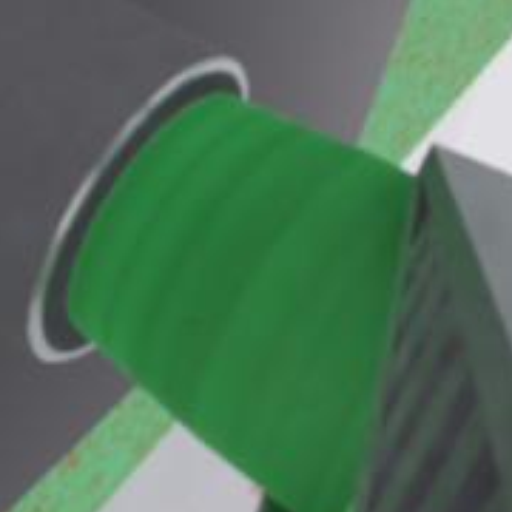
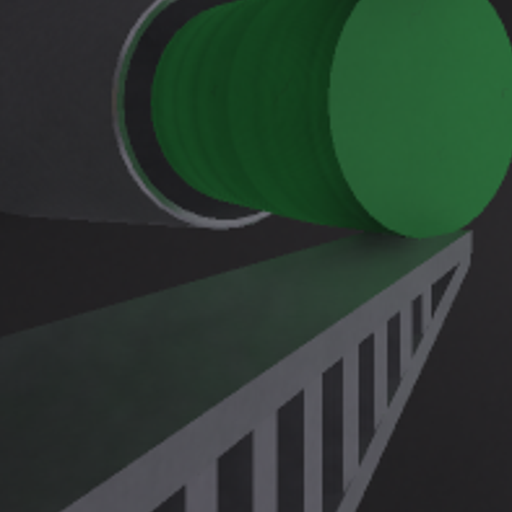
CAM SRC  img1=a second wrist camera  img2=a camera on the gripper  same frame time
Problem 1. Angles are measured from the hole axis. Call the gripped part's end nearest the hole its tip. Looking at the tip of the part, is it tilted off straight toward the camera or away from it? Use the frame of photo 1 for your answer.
Away
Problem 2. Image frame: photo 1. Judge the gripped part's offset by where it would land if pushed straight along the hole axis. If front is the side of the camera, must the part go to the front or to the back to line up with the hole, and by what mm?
To the front, 1.0 mm.
